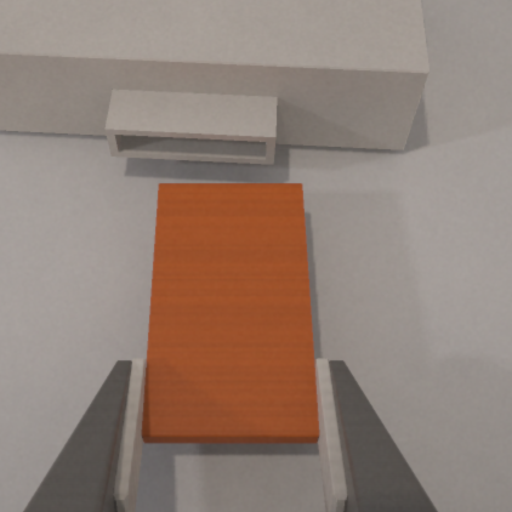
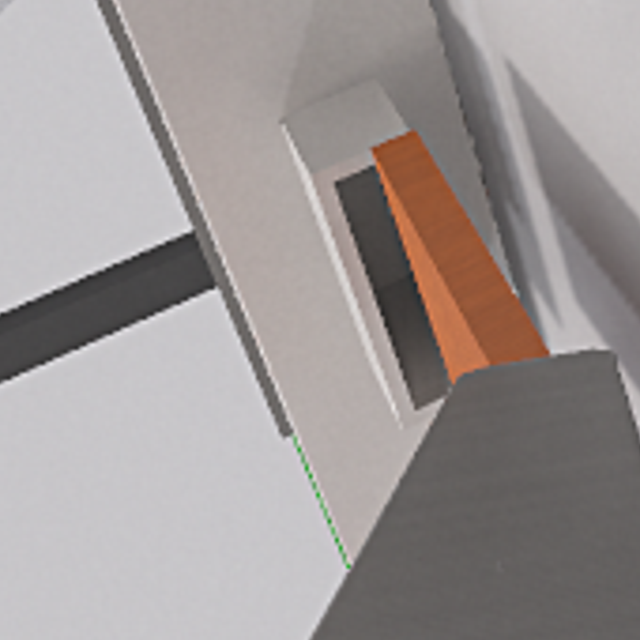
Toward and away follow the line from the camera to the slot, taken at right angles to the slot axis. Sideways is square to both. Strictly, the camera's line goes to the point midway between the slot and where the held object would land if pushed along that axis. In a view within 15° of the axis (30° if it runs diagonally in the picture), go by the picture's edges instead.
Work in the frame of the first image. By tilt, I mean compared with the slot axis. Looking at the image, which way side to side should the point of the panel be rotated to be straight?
Right

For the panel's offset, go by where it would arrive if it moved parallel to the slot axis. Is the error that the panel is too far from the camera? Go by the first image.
Yes

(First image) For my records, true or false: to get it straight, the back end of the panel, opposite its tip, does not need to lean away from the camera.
False

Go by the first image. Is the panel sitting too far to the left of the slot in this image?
No

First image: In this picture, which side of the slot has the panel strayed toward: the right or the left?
It has strayed toward the right.

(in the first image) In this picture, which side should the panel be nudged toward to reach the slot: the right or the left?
It should be nudged toward the left.
